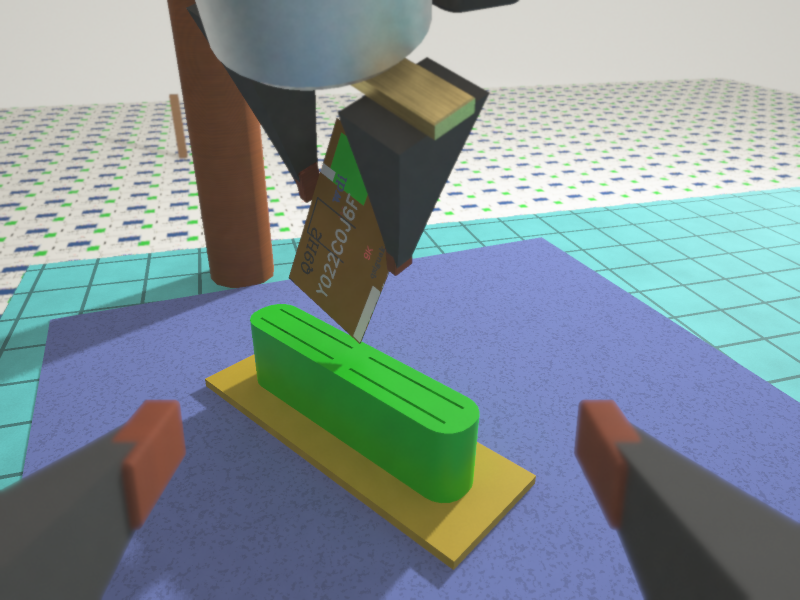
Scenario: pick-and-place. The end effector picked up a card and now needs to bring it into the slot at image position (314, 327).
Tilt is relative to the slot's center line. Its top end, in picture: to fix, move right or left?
left
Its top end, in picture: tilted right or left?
right
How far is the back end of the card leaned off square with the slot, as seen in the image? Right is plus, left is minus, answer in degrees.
18°
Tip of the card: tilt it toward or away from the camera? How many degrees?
Toward, 7°
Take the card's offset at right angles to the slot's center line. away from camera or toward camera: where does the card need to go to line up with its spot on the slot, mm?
away from camera, 6 mm
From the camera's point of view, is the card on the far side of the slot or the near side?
The near side
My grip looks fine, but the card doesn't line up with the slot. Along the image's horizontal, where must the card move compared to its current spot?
To the left of it.
